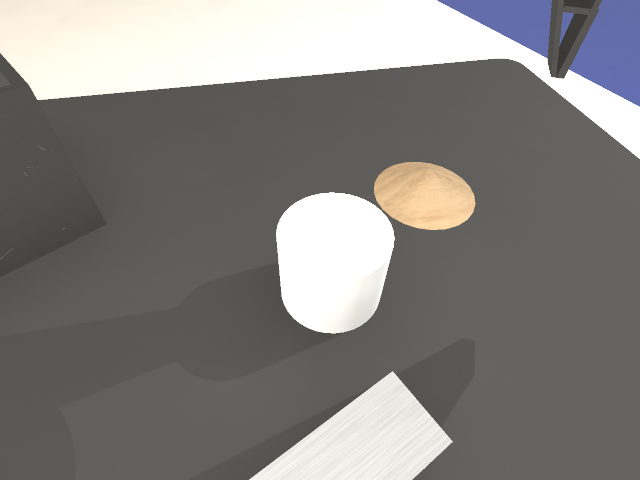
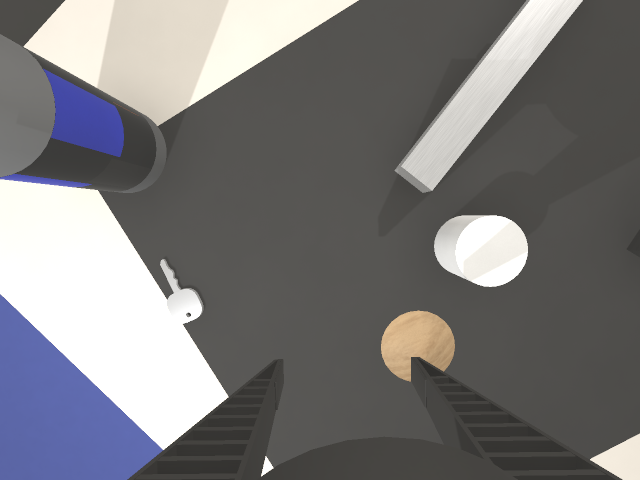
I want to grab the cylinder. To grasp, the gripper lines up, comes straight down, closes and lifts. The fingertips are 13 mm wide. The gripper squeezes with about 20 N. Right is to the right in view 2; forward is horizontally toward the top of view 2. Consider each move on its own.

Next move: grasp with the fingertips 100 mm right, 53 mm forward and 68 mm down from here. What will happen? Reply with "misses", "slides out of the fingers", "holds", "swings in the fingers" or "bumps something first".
holds

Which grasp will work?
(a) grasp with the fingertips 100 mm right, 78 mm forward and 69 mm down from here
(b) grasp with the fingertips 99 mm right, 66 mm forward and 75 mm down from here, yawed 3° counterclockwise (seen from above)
(b)

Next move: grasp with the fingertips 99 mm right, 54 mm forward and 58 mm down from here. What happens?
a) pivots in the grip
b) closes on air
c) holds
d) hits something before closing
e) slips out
c

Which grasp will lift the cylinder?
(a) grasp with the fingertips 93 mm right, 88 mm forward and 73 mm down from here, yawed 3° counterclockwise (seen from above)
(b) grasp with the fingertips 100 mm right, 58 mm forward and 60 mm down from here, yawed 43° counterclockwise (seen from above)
(b)

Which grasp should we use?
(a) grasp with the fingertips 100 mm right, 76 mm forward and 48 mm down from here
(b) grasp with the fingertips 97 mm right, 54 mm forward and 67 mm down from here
(b)

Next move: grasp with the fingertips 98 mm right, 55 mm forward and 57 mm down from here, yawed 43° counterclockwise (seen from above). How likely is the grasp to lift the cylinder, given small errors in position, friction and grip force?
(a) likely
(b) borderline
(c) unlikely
a
